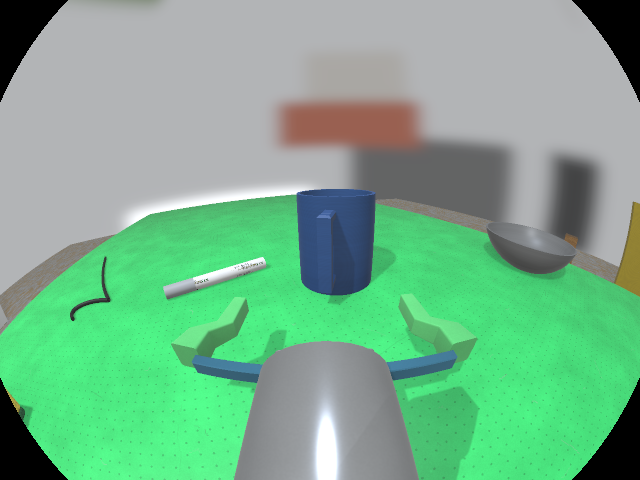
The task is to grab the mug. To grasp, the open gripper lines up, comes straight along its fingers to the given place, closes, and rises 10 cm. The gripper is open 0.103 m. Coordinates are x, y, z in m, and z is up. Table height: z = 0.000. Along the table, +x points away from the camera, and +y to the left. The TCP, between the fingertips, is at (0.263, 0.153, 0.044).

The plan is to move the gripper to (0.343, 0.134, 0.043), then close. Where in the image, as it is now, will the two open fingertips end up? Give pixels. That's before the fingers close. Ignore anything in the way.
(290, 260) and (391, 257)

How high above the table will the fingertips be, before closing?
0.043 m

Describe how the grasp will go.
It's held firmly, and lifts cleanly.

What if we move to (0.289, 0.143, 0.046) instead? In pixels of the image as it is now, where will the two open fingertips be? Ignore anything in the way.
(268, 283) and (400, 280)

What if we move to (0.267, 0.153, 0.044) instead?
(249, 301) and (397, 298)
